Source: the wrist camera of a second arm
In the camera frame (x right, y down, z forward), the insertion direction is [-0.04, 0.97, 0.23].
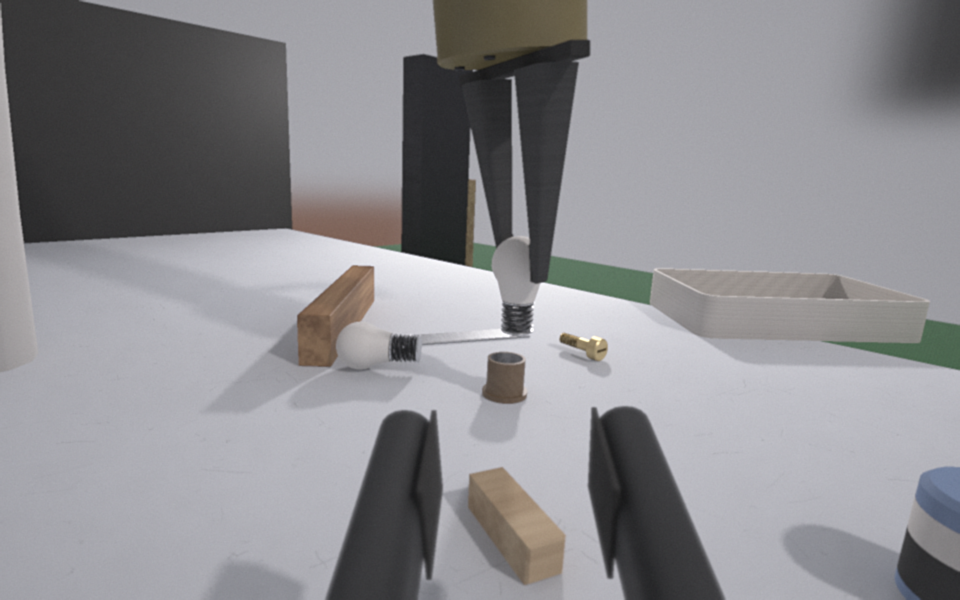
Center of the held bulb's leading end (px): [516, 331]
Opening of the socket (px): [506, 357]
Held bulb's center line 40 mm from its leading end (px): [520, 254]
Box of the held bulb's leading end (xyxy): [501, 326, 531, 336]
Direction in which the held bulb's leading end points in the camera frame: [-0.03, 0.96, 0.26]
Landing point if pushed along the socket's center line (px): [514, 362]
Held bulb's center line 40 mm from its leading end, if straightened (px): [521, 254]
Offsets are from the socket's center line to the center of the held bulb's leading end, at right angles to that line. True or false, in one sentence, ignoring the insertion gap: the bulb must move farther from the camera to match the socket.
True, it must move farther from the camera.
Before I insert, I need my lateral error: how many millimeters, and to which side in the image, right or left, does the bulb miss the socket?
4.3 mm, right
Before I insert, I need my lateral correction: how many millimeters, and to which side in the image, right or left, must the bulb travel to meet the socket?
4.3 mm, left
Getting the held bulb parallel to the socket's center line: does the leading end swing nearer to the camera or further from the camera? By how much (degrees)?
Nearer, 2 degrees
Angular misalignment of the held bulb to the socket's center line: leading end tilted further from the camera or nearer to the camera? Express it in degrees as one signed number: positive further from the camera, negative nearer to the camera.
2
